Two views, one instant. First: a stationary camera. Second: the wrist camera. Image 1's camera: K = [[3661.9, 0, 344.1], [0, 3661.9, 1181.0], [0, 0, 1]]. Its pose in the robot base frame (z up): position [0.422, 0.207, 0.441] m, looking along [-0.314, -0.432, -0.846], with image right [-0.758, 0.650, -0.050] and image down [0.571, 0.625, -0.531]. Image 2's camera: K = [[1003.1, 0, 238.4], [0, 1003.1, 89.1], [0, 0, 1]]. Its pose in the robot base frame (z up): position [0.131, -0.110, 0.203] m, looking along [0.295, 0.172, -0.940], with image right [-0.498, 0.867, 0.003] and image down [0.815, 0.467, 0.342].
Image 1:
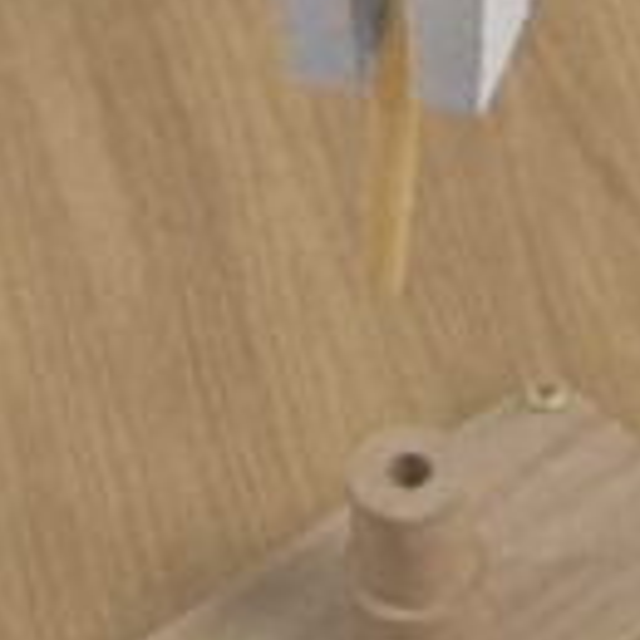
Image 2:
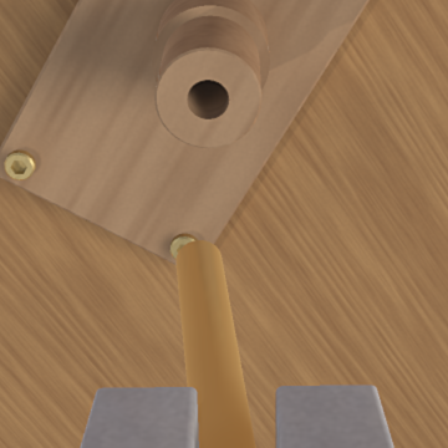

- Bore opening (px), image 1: (409, 470)
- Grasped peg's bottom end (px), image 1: (381, 279)
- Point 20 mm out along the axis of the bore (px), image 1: (404, 372)
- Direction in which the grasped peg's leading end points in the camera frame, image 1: [-0.05, 0.51, 0.86]
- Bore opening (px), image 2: (208, 99)
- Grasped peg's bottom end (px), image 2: (198, 260)
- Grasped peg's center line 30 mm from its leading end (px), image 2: (218, 401)
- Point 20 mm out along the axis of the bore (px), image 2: (204, 145)
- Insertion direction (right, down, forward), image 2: [0.00, -0.34, 0.94]
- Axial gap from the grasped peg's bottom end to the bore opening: 44.0 mm
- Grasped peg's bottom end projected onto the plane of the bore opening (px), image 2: (207, 134)
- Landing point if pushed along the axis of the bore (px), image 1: (393, 501)

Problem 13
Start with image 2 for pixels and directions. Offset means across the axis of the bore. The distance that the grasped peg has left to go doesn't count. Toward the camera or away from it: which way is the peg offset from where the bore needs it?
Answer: Away

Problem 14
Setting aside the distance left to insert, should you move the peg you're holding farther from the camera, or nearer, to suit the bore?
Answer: Nearer

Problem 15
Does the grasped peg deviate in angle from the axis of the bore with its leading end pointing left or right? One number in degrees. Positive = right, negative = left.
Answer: -5.8
